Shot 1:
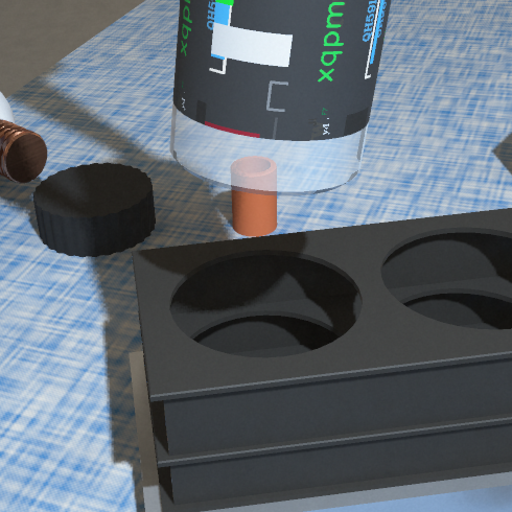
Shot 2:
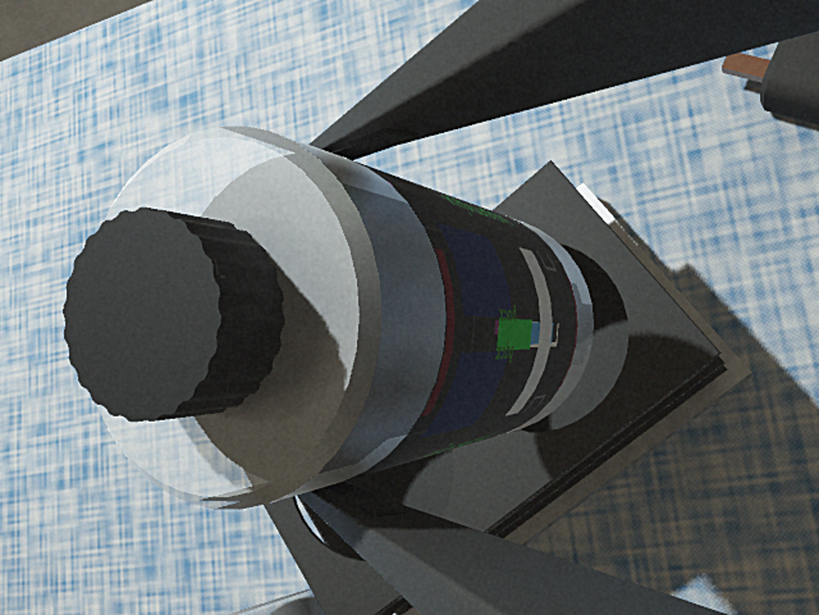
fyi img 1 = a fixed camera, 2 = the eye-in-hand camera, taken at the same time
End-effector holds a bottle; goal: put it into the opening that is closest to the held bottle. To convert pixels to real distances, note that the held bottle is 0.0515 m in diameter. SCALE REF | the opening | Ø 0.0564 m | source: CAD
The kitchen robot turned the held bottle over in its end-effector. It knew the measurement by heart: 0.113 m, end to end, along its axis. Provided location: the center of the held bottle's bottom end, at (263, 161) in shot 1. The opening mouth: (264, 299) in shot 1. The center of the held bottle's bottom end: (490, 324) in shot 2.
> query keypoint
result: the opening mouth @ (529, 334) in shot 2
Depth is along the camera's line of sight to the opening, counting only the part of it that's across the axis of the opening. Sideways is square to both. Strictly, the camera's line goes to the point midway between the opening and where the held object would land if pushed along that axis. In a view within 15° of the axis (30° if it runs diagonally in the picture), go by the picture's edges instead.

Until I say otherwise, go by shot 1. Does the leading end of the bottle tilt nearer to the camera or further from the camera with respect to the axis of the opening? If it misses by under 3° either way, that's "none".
Nearer
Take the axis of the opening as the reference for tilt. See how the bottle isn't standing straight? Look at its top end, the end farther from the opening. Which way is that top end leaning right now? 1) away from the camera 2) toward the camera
1
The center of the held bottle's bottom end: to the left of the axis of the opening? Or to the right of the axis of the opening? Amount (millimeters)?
Right, 0.3 mm
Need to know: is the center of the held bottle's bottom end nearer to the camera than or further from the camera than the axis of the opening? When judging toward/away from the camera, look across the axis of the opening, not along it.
Further
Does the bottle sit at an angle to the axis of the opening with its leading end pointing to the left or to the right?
Left
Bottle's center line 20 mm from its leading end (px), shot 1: (272, 88)
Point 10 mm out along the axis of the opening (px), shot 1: (264, 270)
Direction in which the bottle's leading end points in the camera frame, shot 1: [-0.07, 0.86, 0.50]
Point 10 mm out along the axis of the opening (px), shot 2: (520, 329)
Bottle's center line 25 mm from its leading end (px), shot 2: (447, 323)
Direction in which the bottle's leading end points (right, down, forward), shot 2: [0.46, 0.02, 0.89]
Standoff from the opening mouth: 42.6 mm
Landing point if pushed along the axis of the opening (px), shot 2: (534, 347)
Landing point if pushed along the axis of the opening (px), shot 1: (265, 291)
